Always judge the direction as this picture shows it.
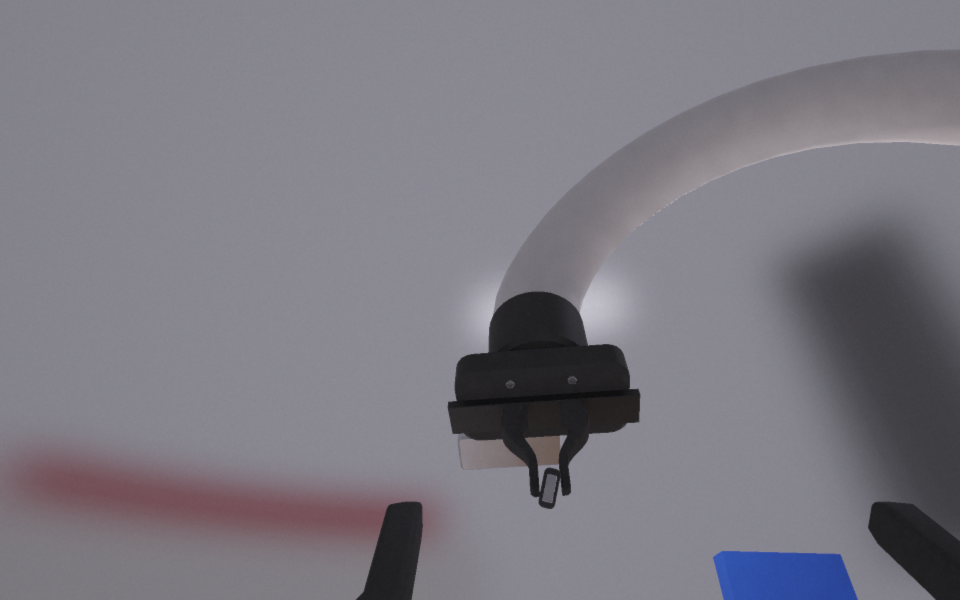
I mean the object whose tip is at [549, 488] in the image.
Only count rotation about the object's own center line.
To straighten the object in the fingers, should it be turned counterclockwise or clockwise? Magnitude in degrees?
counterclockwise, 16.6°
